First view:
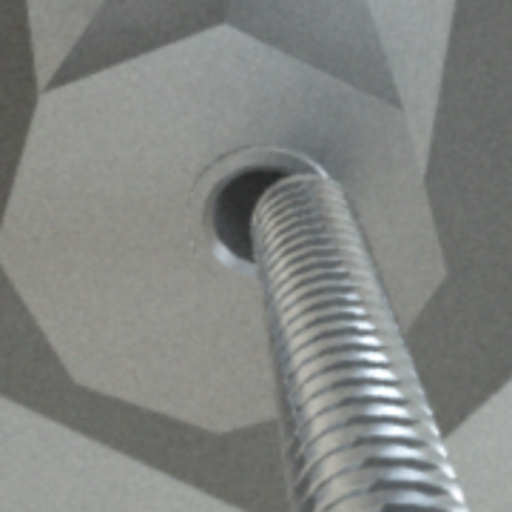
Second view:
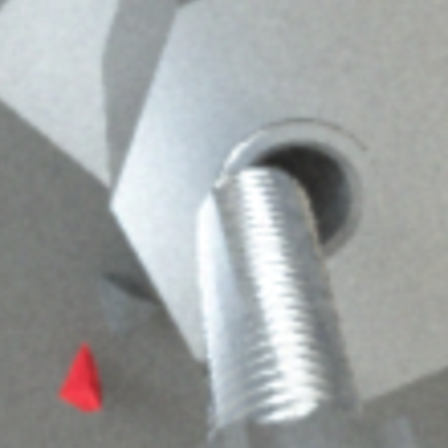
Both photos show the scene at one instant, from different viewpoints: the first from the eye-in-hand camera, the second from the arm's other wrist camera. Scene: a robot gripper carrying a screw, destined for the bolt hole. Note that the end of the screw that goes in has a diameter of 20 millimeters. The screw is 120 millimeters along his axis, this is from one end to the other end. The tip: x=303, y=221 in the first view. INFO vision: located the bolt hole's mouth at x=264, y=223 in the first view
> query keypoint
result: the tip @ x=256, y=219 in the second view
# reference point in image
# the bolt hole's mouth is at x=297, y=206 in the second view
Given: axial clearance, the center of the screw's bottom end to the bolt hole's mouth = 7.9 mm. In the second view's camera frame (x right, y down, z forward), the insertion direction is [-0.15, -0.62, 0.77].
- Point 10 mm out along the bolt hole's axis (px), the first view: x=263, y=248
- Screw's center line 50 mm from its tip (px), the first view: x=346, y=392
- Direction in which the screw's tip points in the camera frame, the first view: [-0.07, -0.60, 0.79]
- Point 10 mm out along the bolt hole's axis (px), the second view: x=306, y=230
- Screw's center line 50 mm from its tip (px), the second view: x=276, y=355
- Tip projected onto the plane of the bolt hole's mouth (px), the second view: x=250, y=200
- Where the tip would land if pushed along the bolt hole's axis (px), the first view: x=302, y=202
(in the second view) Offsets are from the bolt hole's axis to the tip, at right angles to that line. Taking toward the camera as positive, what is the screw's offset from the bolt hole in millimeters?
4.1 mm
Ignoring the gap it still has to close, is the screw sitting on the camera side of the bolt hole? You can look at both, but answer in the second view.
Yes
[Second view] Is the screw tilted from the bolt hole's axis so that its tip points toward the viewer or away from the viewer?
Away
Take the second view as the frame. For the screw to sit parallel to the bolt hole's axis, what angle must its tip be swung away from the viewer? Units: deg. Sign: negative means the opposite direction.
-4.4
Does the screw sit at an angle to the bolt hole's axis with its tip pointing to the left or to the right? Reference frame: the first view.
Left
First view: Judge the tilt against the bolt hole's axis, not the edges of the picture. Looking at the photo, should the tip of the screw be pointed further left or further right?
It should be pointed further right.
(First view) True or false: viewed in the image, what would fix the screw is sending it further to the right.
False
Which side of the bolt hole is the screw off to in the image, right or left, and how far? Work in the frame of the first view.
Right, 7.5 mm
